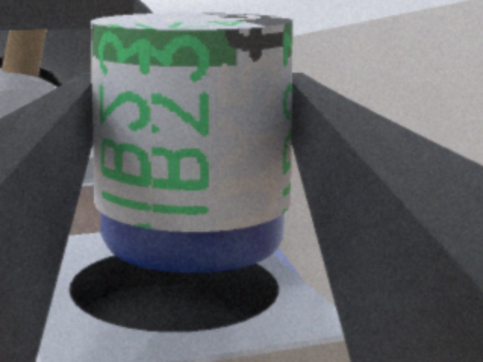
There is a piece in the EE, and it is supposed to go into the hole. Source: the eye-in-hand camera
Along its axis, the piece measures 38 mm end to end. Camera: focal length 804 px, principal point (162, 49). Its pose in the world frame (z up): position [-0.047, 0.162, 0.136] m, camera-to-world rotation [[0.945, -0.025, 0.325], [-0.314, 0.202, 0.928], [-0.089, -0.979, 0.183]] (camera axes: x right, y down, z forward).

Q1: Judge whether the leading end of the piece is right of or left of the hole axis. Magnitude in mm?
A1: right, 3.1 mm

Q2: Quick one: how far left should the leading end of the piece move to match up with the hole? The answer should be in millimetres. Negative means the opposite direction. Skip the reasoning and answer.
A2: 3.1

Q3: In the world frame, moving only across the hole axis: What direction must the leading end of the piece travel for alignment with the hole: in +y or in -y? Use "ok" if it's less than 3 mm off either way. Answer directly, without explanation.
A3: -y

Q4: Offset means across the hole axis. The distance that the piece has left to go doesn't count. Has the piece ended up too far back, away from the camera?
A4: Yes

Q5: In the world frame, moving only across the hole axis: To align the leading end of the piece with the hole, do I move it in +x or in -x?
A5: -x

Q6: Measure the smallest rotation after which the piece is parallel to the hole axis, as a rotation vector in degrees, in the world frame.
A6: [0, 0, 0]

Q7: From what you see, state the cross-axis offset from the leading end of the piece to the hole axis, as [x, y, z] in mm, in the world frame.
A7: [-5.1, -4.4, -1.5]
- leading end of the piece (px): (192, 238)
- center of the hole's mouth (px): (173, 284)
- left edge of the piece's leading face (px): (106, 238)
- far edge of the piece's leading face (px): (191, 211)
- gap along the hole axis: 5.6 mm
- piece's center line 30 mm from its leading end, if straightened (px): (191, 65)
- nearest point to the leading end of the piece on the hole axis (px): (173, 251)
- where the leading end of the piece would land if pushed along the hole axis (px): (192, 270)
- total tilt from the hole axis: 0.3 degrees
